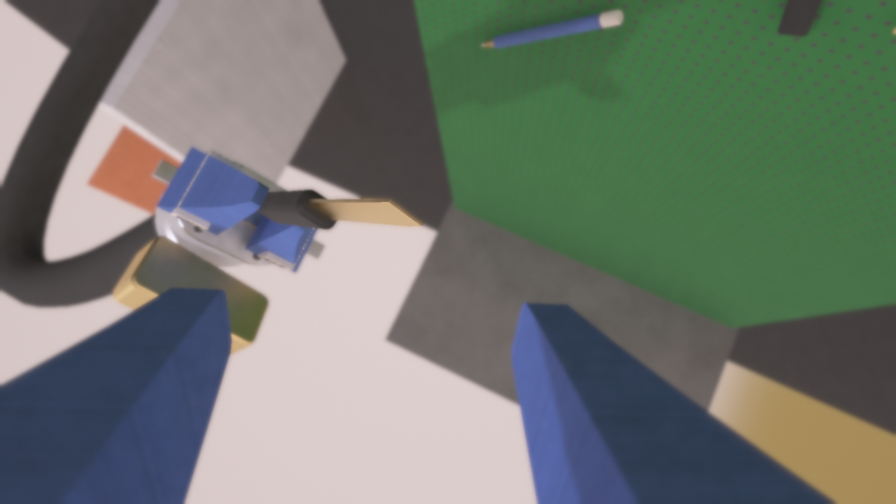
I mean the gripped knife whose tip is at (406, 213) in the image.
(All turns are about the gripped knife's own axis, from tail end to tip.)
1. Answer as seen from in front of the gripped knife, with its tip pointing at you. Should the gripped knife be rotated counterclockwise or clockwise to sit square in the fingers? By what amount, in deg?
4.1° counterclockwise
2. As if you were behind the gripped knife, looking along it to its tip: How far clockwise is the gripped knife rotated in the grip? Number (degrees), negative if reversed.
-4.1
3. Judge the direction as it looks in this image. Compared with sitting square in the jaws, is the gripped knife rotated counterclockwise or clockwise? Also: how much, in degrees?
4.1° clockwise
